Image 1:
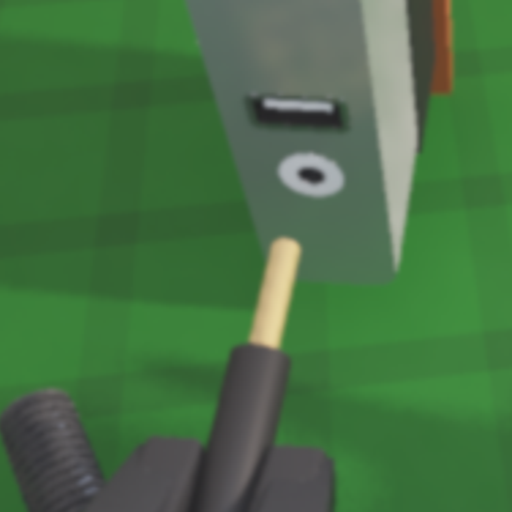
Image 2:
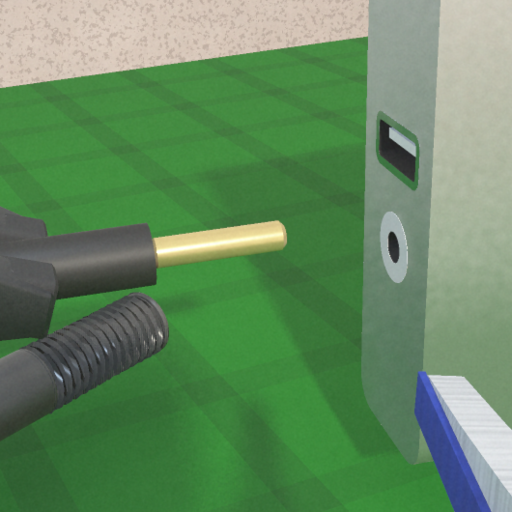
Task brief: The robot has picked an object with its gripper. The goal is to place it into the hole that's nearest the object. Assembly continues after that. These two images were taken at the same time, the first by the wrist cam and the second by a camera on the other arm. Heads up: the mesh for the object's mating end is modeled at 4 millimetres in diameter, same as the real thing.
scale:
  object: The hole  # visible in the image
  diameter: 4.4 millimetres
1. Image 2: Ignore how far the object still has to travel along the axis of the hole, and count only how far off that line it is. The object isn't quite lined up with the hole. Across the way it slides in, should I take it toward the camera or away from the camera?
away

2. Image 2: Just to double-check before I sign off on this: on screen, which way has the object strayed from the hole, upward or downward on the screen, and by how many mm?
Upward, 4 mm

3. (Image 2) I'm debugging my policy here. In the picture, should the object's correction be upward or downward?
Downward
